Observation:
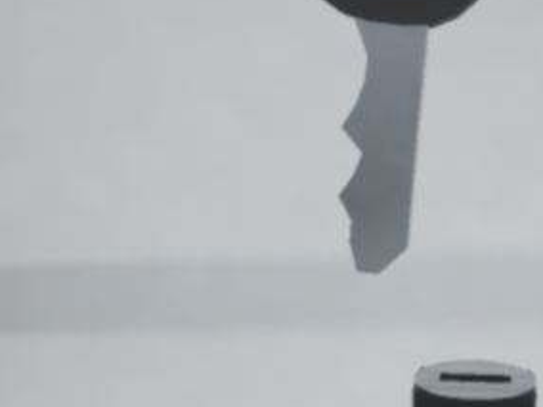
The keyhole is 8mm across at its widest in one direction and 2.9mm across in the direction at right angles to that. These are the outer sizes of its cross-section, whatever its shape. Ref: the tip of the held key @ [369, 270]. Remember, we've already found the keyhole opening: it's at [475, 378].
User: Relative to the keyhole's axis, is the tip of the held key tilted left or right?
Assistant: left
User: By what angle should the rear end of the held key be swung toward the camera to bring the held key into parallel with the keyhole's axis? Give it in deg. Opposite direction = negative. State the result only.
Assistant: 0
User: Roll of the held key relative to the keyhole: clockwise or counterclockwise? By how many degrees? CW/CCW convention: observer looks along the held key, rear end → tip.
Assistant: 1° clockwise
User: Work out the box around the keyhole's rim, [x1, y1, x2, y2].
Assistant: [438, 373, 511, 383]
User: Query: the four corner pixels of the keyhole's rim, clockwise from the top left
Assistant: [440, 373], [510, 375], [511, 383], [438, 381]
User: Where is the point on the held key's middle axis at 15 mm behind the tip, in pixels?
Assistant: [380, 120]
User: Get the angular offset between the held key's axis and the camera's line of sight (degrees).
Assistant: 78
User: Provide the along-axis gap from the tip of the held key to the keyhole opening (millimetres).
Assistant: 11.7
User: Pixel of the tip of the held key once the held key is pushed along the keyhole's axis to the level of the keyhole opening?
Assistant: [371, 375]
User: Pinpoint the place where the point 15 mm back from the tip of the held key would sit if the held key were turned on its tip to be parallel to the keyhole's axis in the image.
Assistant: [366, 119]
